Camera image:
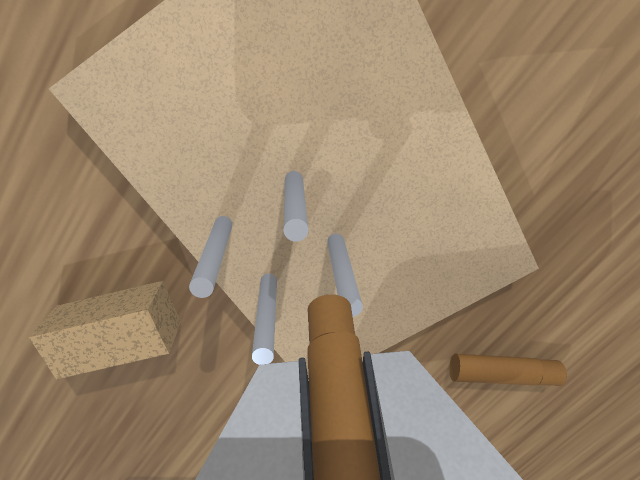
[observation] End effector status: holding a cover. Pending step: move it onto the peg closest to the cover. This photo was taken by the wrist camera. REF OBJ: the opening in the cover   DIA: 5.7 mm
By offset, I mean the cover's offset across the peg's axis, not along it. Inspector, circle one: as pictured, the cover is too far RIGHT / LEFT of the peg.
Left
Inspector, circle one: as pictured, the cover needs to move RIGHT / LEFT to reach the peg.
Right
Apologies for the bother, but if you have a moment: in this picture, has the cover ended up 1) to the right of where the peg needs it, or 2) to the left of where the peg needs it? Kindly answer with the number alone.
2
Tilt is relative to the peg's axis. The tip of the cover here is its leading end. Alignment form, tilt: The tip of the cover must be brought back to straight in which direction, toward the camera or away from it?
The tip must be brought back 17° away from the camera.
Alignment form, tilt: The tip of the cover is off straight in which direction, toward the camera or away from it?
The tip is off straight by 17° toward the camera.
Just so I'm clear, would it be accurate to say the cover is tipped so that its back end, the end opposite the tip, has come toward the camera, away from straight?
No
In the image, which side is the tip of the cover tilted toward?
Right
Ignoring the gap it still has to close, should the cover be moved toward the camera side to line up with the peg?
No
